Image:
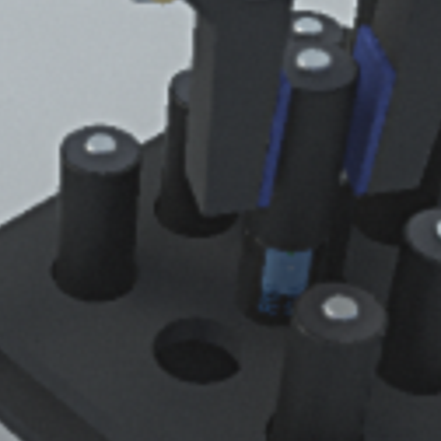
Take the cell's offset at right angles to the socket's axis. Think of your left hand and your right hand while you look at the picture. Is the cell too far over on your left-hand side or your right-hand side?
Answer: It's too far over on the right-hand side.
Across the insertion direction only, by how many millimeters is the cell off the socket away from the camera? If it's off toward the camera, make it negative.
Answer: +6 mm
